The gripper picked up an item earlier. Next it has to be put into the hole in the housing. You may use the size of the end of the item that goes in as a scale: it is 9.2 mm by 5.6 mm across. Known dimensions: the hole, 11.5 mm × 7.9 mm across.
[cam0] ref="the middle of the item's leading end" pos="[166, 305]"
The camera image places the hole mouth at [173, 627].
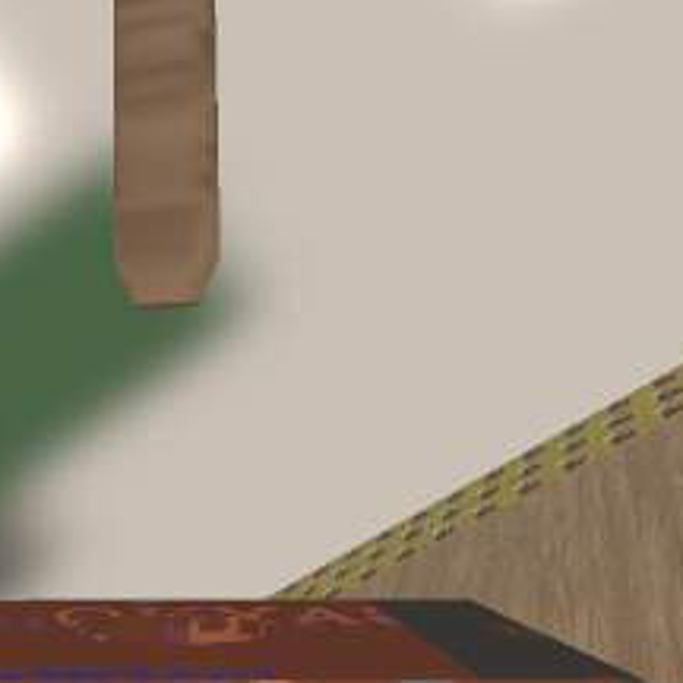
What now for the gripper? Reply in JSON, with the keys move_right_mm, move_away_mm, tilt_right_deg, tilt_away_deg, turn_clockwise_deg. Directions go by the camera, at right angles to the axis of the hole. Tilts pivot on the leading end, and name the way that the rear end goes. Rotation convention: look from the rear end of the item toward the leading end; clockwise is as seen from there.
{"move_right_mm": 0.4, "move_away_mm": -18.6, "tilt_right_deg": 0, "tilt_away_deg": 0, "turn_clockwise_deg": -22}
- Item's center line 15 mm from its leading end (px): [165, 134]
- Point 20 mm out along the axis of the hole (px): [171, 293]
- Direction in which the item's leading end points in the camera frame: [0.01, 0.99, -0.15]
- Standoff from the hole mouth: 22 mm
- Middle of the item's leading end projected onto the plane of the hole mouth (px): [168, 580]
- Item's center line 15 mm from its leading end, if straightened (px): [166, 134]
